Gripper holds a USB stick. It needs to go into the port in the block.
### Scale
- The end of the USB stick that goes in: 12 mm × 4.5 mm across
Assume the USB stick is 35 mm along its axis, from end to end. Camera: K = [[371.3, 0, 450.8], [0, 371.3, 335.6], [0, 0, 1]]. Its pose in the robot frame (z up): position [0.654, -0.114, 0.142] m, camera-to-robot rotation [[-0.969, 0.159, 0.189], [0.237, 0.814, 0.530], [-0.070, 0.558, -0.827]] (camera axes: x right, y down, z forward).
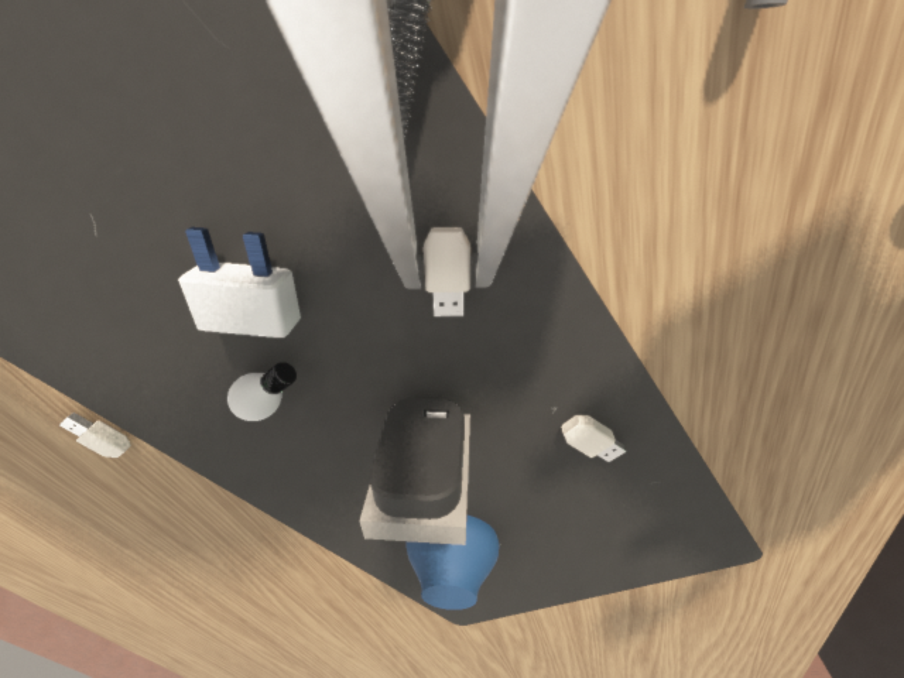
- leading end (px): (448, 313)
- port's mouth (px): (435, 413)
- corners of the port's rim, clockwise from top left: (423, 409), (449, 410), (448, 417), (422, 416)
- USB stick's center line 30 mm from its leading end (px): (446, 243)
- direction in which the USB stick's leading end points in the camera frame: [0.02, 0.84, 0.54]
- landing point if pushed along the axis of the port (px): (450, 407)

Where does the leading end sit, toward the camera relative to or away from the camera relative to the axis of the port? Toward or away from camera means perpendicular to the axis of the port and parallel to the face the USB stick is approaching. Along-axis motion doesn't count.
away

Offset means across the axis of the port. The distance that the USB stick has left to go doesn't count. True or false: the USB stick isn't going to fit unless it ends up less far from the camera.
True

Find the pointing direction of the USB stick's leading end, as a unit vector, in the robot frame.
[0.22, 0.98, 0.02]

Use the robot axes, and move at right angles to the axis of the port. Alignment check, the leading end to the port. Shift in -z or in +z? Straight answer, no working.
+z

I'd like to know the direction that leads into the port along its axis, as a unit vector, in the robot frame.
[0.22, 0.98, 0.00]
